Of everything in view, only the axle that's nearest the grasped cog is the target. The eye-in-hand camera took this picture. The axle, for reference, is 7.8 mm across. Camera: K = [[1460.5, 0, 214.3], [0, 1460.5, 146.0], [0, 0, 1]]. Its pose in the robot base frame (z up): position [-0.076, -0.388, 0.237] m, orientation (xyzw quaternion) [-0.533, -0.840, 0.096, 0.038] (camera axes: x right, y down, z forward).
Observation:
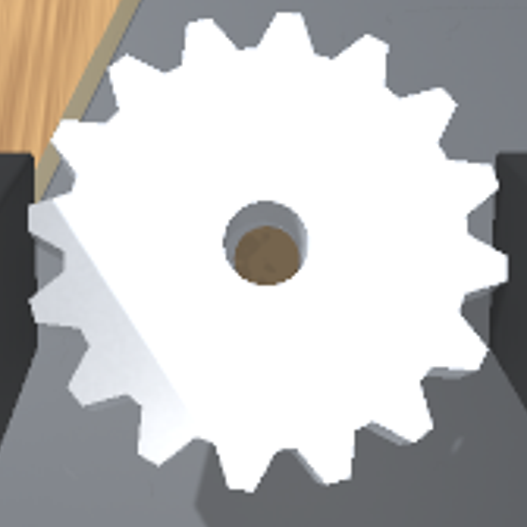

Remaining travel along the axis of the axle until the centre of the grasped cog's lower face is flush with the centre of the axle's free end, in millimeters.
Unclear when looking along the axis: probably 0 to 16 mm. A side view would settle it.

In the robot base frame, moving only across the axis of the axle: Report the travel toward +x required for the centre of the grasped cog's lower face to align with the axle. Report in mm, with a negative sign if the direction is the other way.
-1.4

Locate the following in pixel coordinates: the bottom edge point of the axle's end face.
(267,290)

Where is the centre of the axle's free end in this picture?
(266,258)

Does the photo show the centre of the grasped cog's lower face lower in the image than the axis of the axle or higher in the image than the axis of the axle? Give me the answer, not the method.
lower

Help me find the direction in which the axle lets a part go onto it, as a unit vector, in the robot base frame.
[0.00, 0.00, -1.00]

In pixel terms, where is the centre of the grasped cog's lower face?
(262,260)

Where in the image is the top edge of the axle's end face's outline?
(266,226)

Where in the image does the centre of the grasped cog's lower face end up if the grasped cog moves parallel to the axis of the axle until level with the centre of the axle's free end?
(262,269)

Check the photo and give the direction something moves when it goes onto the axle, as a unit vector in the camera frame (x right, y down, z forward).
[0.04, 0.20, 0.98]

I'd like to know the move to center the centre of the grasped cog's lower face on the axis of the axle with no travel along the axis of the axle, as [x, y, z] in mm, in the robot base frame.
[-1.4, -0.1, 0.0]

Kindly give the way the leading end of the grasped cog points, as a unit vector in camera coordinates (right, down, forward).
[0.00, 0.22, 0.98]

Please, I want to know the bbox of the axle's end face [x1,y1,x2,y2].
[234, 226, 299, 290]
